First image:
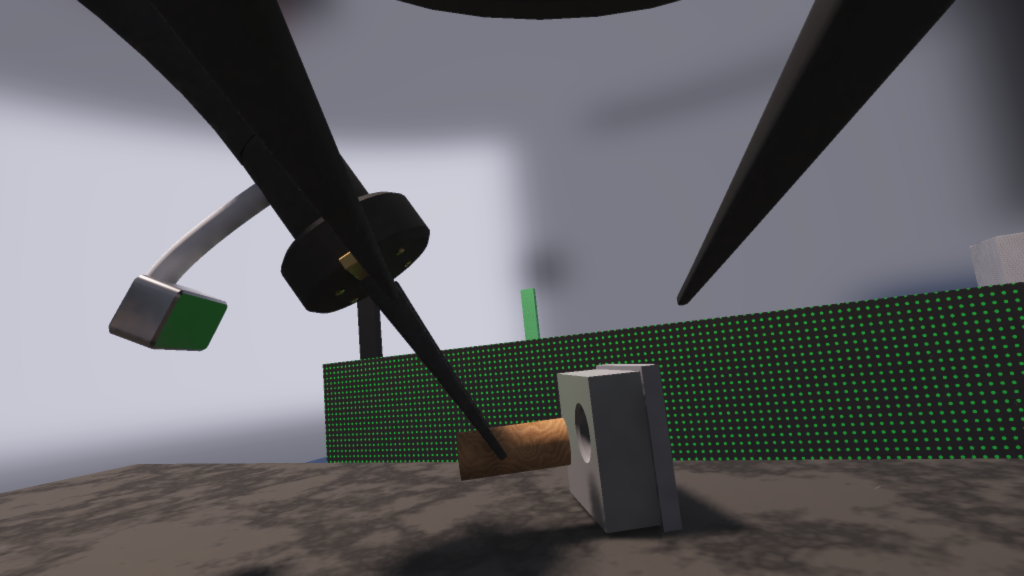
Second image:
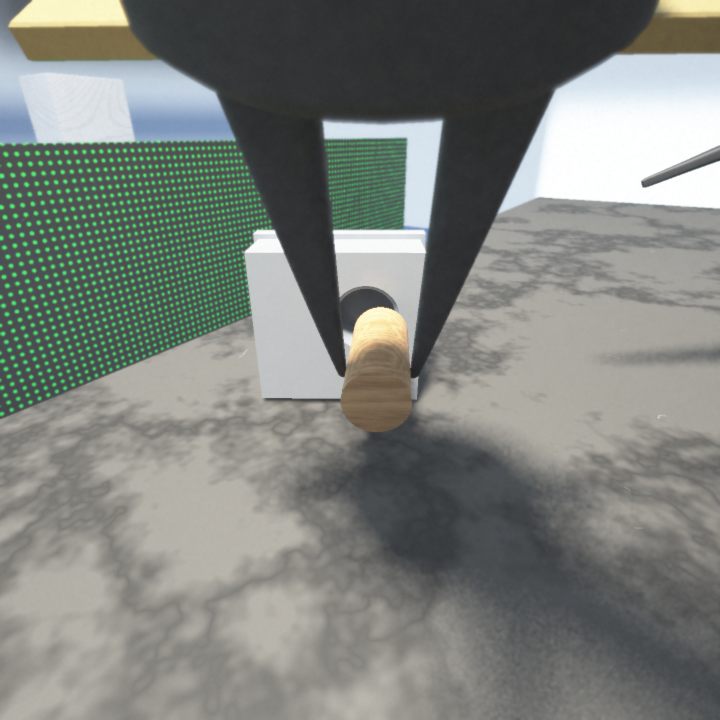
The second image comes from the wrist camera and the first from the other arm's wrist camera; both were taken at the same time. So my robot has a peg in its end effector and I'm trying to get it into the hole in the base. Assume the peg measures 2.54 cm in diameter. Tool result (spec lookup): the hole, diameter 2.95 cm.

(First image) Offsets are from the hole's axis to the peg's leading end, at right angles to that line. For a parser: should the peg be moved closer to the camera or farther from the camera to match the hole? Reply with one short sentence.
It should be moved farther from the camera.
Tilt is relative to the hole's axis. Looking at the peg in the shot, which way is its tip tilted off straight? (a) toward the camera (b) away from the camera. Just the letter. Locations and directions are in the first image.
a
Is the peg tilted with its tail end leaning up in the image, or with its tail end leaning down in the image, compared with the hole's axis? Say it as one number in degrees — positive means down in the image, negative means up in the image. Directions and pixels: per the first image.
1
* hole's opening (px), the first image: (582, 432)
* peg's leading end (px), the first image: (565, 441)
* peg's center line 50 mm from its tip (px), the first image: (477, 453)
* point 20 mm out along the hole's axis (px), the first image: (548, 436)
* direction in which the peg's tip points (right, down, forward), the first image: [0.99, -0.11, 0.09]
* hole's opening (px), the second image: (365, 318)
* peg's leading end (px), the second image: (380, 332)
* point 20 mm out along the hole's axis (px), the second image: (365, 335)
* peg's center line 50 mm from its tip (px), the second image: (377, 388)
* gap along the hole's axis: 12 mm
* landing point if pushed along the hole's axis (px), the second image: (380, 323)
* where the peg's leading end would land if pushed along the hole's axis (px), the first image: (586, 438)
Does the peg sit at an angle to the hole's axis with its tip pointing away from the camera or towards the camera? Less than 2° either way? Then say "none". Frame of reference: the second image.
none
